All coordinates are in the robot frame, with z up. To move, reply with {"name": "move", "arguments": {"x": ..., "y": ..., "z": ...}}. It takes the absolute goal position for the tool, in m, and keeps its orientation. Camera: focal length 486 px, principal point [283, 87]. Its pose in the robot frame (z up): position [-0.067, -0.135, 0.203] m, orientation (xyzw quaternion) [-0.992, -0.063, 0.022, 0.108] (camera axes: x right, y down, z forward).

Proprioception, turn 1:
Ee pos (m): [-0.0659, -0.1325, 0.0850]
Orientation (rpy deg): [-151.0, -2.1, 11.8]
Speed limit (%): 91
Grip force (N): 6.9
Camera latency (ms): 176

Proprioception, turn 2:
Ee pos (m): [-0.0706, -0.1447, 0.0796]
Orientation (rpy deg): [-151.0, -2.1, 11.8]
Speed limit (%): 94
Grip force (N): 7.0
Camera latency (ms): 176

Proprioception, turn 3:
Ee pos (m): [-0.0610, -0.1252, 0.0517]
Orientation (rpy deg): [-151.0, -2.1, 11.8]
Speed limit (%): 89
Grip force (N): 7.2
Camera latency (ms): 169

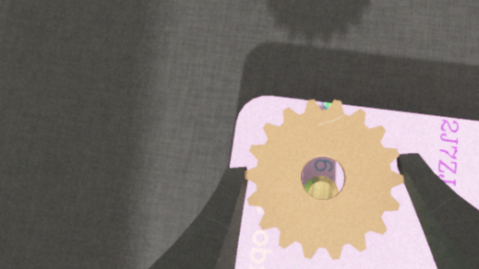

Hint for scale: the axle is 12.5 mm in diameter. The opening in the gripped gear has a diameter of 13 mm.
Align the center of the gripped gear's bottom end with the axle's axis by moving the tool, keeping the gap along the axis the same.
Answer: {"name": "move", "arguments": {"x": -0.0603, "y": -0.1301, "z": 0.0517}}

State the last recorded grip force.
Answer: 7.2 N

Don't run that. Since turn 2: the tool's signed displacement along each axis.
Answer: [0.0096, 0.0195, -0.0279]

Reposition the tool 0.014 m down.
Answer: {"name": "move", "arguments": {"x": -0.0610, "y": -0.1252, "z": 0.0377}}
